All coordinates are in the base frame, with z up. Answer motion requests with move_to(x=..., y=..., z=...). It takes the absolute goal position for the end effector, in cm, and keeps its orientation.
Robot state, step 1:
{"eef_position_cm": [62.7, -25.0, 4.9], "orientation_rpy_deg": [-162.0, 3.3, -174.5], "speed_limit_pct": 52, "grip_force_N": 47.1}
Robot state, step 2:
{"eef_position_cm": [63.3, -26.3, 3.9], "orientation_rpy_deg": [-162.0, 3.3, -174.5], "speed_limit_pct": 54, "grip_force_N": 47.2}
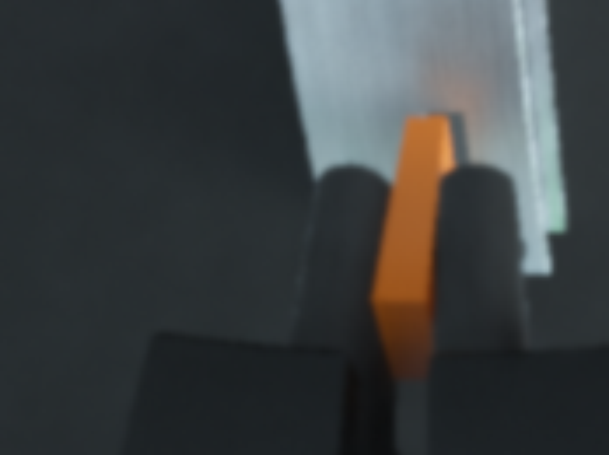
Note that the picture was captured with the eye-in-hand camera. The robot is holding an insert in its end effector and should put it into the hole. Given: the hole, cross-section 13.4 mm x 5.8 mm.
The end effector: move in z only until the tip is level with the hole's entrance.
move_to(x=63.3, y=-26.3, z=3.7)
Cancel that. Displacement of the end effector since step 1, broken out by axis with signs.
[0.6, -1.3, -1.0]
